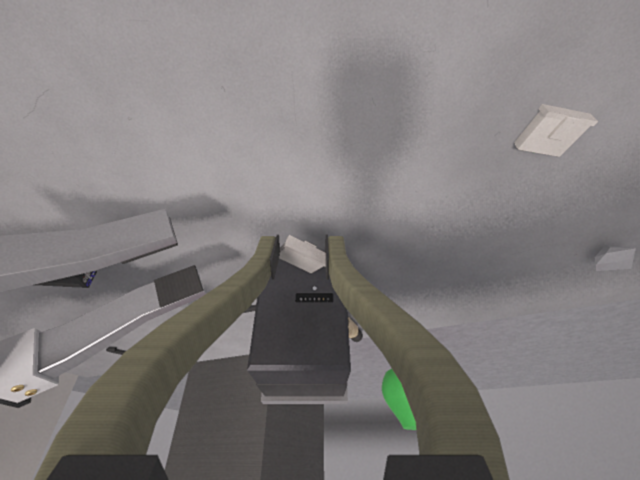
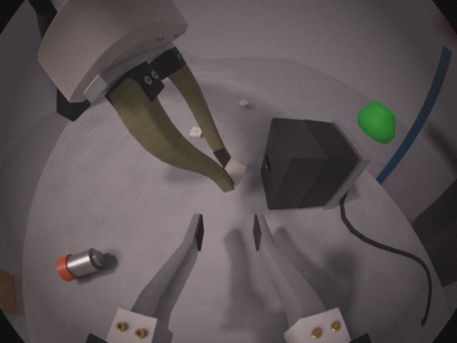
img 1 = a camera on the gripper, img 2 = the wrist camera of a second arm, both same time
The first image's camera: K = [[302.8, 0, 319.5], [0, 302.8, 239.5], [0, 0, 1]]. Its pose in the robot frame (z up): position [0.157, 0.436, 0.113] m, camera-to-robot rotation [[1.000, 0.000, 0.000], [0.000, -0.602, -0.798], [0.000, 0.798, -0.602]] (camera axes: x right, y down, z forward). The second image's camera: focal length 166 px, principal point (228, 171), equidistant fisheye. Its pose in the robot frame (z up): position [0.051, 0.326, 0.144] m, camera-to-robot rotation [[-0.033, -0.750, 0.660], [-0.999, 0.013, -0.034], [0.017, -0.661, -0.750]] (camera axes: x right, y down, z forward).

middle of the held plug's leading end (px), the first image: (295, 260)
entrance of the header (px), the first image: (314, 297)
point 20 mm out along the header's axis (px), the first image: (313, 279)
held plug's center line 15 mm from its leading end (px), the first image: (306, 252)
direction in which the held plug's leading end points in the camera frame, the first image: [-0.42, 0.32, 0.85]
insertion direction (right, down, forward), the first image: [0.00, 0.60, 0.80]
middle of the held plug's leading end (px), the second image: (242, 177)
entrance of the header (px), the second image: (268, 162)
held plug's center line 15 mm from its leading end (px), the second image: (227, 169)
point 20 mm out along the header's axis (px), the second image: (246, 163)
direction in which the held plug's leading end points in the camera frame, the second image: [0.88, 0.47, -0.06]
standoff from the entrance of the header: 24.4 mm
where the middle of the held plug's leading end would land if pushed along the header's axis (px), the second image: (268, 176)
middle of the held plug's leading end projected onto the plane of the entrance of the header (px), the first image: (298, 284)
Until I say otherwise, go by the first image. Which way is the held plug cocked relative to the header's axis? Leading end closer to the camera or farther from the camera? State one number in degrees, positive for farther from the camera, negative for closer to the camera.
19
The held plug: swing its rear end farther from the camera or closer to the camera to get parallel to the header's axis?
farther
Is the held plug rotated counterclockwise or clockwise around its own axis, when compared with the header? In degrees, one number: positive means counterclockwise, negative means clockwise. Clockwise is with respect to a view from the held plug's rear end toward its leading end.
-15
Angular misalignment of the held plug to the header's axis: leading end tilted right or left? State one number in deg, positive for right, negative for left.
-23
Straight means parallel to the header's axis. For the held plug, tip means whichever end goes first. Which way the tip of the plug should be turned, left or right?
It should be turned to the right.
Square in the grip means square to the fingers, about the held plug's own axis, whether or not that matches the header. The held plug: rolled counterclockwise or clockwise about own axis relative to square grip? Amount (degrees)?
clockwise, 18 deg
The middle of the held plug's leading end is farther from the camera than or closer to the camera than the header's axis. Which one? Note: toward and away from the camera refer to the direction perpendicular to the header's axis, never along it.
farther
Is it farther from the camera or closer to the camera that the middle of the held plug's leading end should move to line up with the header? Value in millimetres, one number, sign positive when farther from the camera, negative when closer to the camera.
-9.2
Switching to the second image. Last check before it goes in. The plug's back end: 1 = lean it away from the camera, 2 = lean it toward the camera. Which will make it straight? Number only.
2
